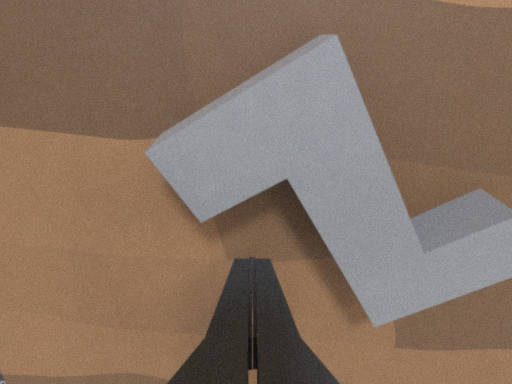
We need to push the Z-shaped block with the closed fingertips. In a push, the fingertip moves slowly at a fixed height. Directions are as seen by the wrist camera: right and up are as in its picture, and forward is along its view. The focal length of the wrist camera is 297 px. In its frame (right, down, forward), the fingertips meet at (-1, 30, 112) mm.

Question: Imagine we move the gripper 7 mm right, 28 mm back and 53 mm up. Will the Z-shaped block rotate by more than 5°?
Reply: Yes

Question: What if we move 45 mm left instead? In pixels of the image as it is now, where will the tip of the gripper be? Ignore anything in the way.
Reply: (133, 271)

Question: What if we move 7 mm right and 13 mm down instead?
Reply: (270, 305)
